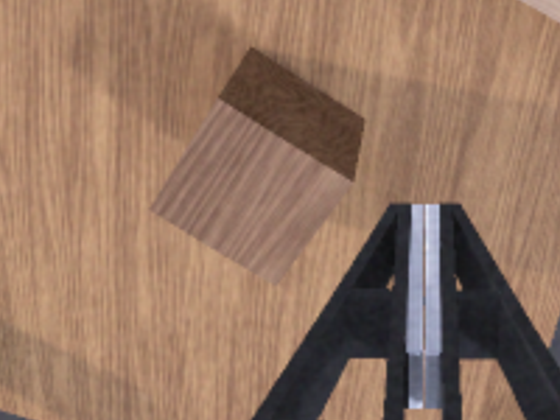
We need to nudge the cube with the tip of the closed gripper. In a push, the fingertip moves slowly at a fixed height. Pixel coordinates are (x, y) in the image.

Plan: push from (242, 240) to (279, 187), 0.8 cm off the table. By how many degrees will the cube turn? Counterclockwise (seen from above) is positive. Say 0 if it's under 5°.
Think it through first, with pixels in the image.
In the image, it goes mostly up.
The center of mass is at (261, 163). Projected to the push's height, it's at (270, 141).
The push's line passes right of the center of mass.
Pushing up, right of the center of mass, turns it counterclockwise.
Answer: 27
